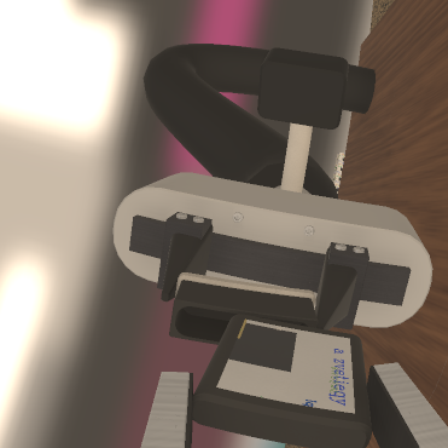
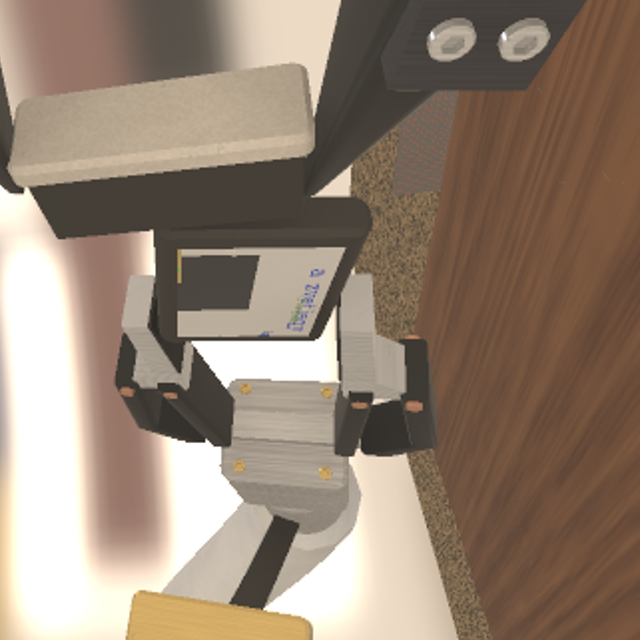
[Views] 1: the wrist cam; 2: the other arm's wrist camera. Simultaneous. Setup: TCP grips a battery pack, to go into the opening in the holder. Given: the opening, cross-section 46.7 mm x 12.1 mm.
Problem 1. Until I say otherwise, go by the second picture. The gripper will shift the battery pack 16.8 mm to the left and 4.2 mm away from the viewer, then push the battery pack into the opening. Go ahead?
Not yet. Tilt the battery pack's rear end 9 degrees to the right, pivoting on its leading end. Then make that move, and slide it straight in.
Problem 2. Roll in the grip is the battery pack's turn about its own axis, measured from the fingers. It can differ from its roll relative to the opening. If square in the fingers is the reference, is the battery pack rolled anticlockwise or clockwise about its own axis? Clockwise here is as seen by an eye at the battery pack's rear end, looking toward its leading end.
Clockwise
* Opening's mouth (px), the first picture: [243, 330]
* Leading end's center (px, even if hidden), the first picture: [295, 336]
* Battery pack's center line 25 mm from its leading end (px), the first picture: [289, 373]
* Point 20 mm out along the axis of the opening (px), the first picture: [241, 359]
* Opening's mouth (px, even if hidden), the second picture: [175, 198]
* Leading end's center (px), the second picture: [262, 213]
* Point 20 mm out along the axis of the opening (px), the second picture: [189, 250]
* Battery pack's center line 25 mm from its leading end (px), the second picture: [250, 275]
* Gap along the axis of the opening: 4.6 mm
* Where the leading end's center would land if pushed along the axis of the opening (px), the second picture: [261, 200]
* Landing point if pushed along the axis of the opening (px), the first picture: [294, 330]
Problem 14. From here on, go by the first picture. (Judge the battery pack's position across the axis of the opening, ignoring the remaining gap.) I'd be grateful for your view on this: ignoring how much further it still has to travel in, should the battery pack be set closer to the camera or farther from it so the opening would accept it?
closer
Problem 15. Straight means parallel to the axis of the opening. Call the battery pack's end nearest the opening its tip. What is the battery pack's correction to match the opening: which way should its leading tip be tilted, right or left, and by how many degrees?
Left, 8 degrees
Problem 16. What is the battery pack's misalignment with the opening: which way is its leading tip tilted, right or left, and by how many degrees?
Right, 8 degrees
